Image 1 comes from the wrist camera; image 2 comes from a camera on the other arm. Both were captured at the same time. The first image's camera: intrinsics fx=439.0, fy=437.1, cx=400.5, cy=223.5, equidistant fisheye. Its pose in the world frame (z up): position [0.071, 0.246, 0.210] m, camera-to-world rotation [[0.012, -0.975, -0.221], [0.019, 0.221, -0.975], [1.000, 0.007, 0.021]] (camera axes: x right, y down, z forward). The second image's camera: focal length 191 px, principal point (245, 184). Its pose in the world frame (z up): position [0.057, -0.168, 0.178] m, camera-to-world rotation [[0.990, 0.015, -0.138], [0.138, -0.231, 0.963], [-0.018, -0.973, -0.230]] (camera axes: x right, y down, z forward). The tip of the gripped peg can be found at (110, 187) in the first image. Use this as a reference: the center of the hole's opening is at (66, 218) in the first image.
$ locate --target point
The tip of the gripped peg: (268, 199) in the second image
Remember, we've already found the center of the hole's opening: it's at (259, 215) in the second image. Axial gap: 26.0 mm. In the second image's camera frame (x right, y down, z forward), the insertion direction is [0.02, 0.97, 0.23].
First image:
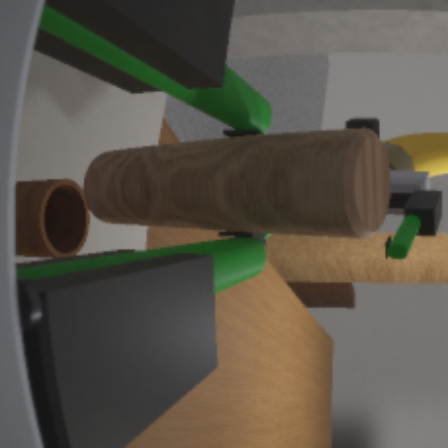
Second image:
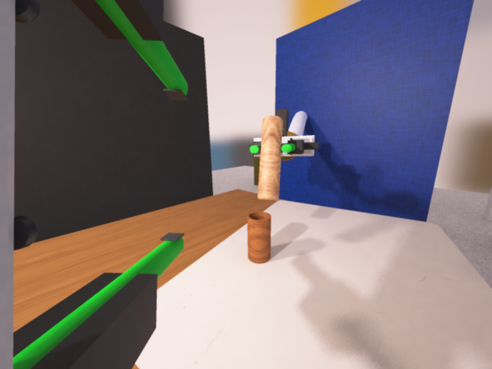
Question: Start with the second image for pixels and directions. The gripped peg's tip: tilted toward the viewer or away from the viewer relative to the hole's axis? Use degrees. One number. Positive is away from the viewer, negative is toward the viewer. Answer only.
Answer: -19
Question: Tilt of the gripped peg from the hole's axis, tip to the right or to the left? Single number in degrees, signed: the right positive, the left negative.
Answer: -3
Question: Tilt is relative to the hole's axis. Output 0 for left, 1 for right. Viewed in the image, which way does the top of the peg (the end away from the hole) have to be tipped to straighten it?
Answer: 0
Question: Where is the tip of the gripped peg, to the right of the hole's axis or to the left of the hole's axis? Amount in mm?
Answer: 12.7 mm right
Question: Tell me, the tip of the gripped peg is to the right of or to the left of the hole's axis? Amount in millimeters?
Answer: 12.7 mm right
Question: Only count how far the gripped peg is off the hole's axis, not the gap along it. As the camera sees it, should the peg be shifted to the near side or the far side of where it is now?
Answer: the far side
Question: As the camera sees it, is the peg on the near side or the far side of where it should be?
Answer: the near side
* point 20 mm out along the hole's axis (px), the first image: (99, 219)
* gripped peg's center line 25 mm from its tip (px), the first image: (145, 186)
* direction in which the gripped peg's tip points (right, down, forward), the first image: [-0.95, -0.04, 0.31]
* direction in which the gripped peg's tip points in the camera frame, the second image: [-0.07, 0.99, -0.09]
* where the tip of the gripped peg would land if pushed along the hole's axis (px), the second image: (267, 216)
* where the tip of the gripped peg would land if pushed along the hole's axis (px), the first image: (66, 188)
